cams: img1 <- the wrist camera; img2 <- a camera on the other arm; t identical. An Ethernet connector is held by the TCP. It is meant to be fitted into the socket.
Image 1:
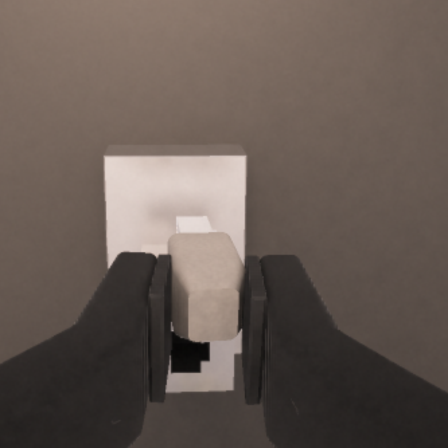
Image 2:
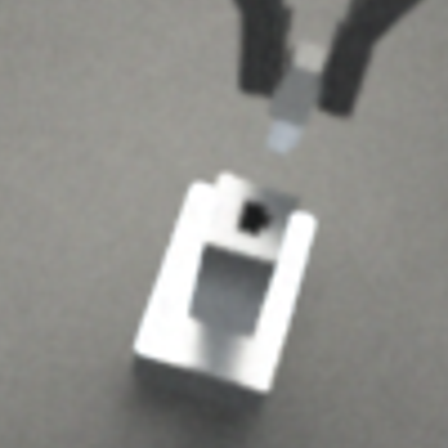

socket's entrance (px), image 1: [185, 352]
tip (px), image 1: [191, 240]
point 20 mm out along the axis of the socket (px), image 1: [188, 399]
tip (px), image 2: [280, 137]
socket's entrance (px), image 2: [251, 218]
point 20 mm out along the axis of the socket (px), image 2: [262, 175]
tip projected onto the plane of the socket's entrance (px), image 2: [278, 141]
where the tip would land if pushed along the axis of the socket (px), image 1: [190, 237]
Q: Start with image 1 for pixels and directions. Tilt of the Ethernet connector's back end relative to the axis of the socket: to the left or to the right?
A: right
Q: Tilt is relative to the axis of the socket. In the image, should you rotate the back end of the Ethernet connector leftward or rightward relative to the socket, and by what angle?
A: Leftward, 4°
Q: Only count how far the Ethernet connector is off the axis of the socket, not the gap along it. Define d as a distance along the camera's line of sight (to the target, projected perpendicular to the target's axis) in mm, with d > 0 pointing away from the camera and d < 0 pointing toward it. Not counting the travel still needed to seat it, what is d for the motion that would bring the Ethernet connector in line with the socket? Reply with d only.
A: 30.4
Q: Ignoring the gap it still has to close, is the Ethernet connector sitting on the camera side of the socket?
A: Yes
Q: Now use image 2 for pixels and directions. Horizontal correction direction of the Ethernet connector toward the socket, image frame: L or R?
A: L
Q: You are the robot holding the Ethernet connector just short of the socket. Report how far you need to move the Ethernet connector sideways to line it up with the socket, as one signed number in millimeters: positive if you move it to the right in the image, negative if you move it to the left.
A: -1.9 mm
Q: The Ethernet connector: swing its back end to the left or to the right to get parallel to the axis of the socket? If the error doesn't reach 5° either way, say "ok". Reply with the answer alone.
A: ok
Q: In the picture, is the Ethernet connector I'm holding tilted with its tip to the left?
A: Yes
